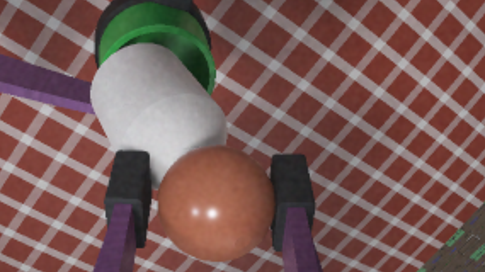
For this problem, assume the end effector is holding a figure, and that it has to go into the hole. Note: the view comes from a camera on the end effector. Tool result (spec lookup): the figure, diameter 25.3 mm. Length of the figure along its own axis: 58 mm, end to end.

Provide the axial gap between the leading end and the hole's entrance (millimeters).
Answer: 4 mm
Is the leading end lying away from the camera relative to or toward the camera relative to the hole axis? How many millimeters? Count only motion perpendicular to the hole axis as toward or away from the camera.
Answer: Toward, 1 mm
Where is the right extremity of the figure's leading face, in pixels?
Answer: (182, 74)
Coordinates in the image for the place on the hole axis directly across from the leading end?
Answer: (159, 86)
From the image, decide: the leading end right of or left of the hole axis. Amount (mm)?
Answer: Left, 5 mm
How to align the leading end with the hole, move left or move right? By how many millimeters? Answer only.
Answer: Right, 5 mm
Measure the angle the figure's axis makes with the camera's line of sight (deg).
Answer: 35 degrees
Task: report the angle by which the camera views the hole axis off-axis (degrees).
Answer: 30 degrees
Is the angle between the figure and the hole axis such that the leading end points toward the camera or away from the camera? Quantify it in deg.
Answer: Toward, 2 degrees
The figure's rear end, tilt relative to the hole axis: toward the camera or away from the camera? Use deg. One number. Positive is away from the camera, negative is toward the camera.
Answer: 2
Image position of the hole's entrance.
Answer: (158, 79)
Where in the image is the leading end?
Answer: (138, 87)
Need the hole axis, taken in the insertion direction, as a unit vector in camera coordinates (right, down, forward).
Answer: [-0.20, -0.45, 0.87]
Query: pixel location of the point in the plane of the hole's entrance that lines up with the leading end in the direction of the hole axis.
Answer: (137, 80)
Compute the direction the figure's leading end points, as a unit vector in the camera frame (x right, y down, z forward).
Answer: [-0.45, -0.43, 0.78]
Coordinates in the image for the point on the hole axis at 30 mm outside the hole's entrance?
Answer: (169, 147)
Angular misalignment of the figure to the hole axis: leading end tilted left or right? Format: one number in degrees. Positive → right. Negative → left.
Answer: -15
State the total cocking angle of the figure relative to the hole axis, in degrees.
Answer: 15 degrees
